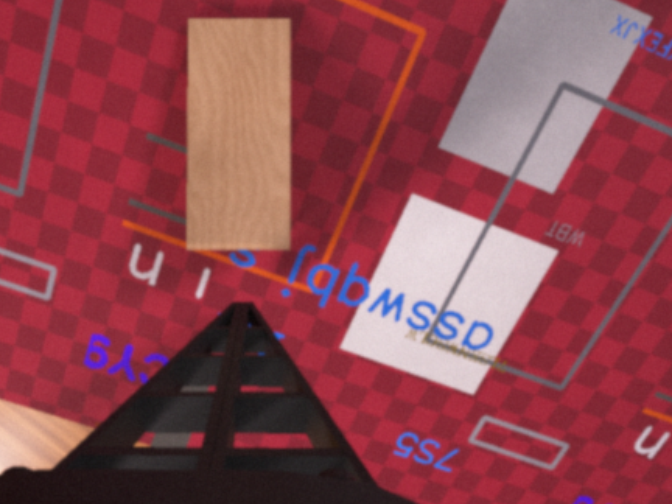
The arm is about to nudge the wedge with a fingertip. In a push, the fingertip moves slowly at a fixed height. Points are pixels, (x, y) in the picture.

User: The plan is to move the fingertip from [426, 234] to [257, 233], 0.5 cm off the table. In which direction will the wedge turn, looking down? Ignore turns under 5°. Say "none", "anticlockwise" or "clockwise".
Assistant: clockwise
